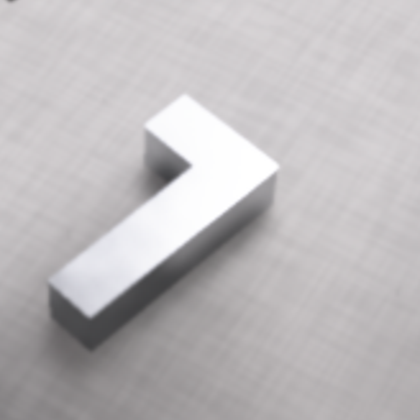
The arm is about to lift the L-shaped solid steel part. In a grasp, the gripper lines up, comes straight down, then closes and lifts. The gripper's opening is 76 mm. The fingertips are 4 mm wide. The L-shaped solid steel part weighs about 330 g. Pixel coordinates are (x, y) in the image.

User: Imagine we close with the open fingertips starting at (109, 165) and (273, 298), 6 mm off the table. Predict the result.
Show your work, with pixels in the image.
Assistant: Way in: clear.
The fingers overlap it by 14 mm from their tips.
Width at the pads: 18 mm
Once gripped, the pads press on it head-on.
Weight: about 330 g
Center of mass: (170, 220), 6 mm horizontally from the middle of where it's gripped
The pads can hold that.
Answer: It's held firmly, and lifts cleanly.
